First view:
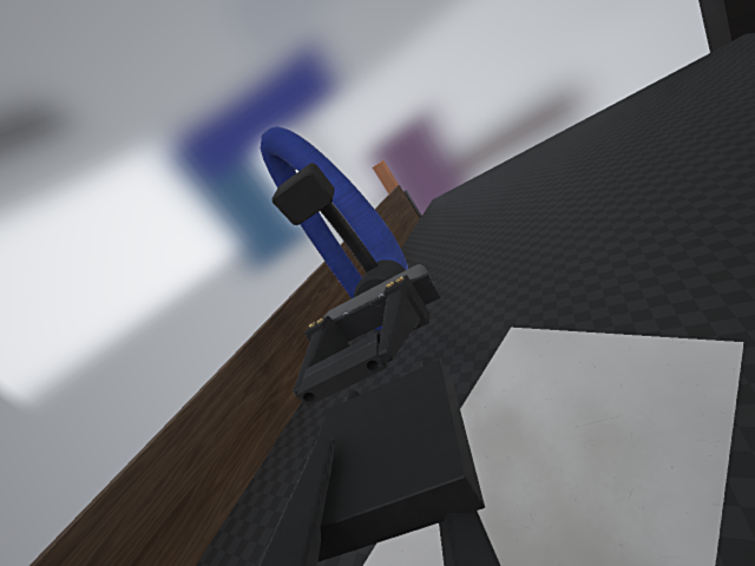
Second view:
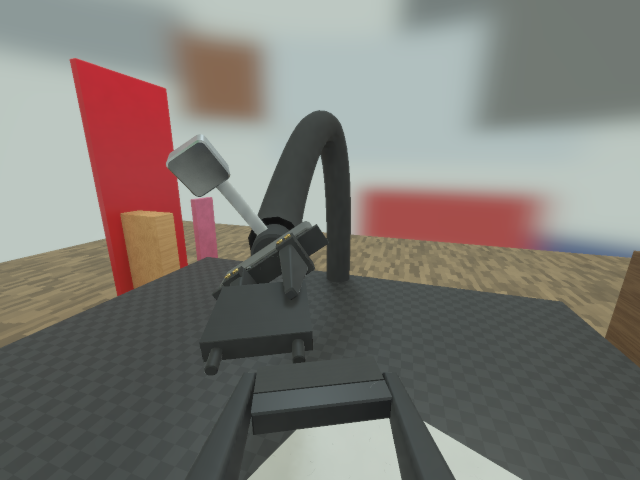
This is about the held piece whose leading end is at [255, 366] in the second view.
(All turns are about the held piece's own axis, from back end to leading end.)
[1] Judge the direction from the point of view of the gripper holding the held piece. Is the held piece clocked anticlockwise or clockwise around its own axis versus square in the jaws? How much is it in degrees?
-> anticlockwise, 30.4 deg
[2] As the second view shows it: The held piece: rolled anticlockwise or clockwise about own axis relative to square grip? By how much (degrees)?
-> clockwise, 30.4 deg
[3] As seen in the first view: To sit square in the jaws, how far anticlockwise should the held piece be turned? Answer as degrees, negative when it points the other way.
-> -30.4
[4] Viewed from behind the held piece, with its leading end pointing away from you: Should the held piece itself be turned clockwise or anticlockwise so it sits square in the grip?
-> clockwise
